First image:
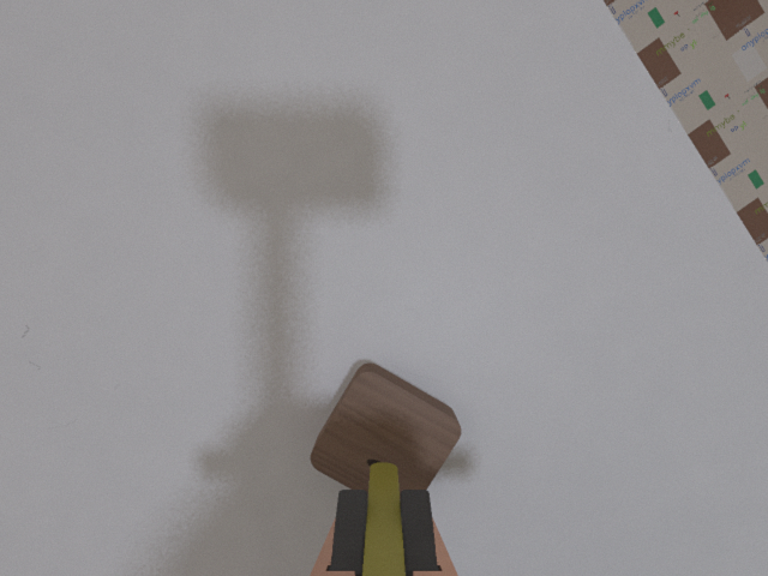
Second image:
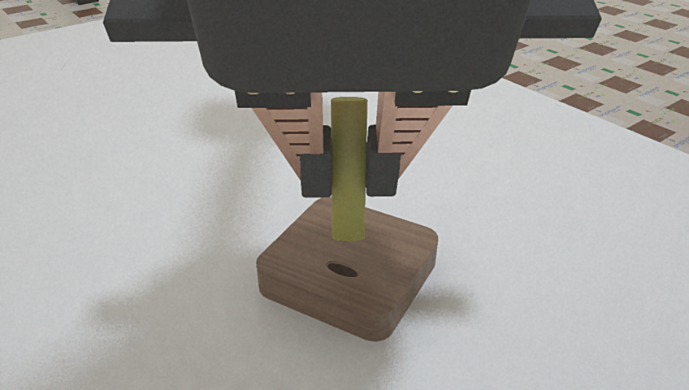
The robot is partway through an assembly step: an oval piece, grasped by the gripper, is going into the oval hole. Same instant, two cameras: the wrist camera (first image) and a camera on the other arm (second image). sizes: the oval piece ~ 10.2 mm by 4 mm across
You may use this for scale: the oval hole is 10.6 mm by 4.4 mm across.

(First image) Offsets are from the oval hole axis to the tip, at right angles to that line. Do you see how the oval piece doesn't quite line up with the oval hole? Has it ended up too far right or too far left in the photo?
It's ended up too far right.

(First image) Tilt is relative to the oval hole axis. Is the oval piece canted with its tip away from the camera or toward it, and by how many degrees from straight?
Tip away from the camera, 4°

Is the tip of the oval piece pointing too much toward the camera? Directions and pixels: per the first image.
No

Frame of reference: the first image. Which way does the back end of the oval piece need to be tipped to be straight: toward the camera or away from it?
The back end needs to be tipped away from the camera.

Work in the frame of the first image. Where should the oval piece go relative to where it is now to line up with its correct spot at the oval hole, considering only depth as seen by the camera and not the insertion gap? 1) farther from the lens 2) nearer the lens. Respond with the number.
1

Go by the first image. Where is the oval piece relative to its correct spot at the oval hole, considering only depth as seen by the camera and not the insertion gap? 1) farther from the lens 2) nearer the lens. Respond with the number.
2

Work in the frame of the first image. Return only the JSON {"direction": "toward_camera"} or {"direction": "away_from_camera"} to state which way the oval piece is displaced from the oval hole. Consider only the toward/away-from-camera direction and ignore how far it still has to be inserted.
{"direction": "toward_camera"}

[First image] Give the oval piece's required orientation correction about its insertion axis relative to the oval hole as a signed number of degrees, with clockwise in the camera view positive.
28°

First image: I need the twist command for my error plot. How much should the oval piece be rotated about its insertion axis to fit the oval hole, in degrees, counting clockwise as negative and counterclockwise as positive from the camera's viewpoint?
-28°
